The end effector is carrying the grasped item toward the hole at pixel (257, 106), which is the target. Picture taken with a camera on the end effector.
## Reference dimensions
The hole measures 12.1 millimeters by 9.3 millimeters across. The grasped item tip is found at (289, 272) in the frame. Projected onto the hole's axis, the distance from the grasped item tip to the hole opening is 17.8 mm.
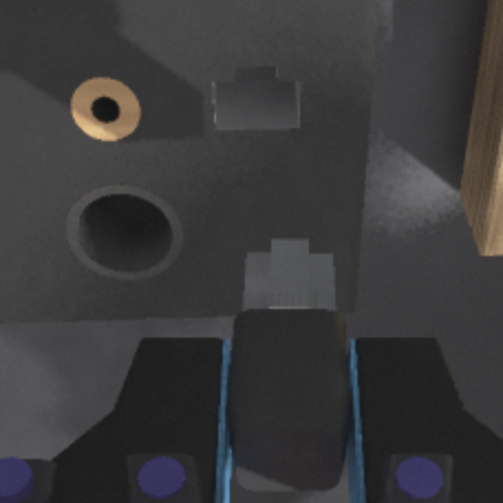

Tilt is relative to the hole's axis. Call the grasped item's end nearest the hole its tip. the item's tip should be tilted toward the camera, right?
yes

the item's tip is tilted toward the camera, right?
no

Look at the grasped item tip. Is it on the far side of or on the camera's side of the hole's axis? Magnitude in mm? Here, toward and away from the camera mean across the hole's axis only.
15.6 mm to the far side

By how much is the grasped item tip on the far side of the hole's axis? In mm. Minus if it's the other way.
15.6

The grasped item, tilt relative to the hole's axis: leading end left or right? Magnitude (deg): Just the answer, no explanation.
3 deg right

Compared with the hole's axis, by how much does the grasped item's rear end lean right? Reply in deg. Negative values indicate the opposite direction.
-3

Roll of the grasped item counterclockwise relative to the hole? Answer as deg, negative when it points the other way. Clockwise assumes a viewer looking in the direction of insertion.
0

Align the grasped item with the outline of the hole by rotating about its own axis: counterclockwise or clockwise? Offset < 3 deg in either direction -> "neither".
neither

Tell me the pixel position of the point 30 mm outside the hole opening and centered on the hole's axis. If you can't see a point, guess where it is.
(264, 232)

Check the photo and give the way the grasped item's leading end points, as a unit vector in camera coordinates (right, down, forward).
[0.01, -0.68, 0.73]

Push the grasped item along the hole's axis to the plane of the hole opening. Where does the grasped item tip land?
(283, 199)

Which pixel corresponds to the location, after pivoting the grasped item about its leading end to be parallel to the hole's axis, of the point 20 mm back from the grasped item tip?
(298, 373)
